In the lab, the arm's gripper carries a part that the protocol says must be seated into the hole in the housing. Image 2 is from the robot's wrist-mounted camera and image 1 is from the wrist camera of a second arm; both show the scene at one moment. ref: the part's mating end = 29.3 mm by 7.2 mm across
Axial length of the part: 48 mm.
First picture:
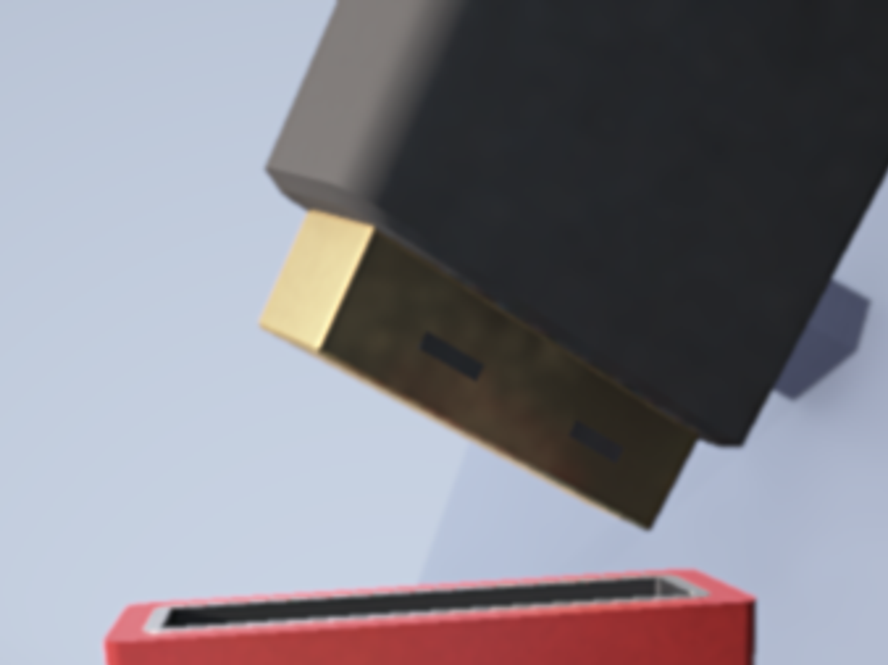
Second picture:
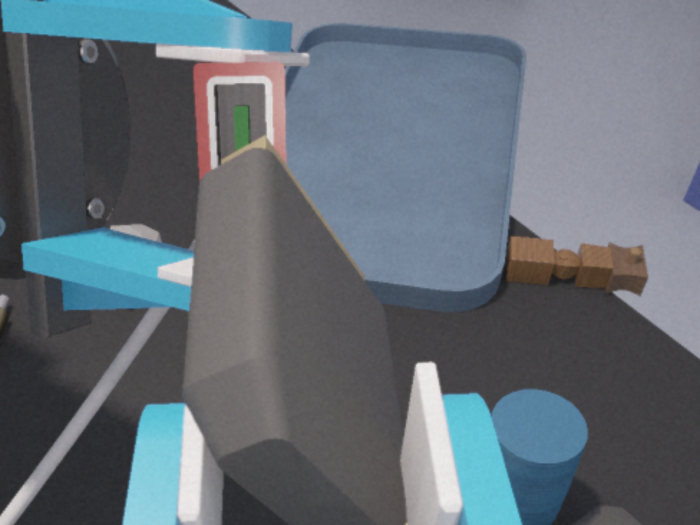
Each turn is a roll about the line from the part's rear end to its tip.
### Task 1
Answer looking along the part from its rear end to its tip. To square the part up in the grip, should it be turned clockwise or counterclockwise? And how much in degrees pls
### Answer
29.7° clockwise
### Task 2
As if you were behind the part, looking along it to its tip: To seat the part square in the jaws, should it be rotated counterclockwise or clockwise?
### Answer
Clockwise
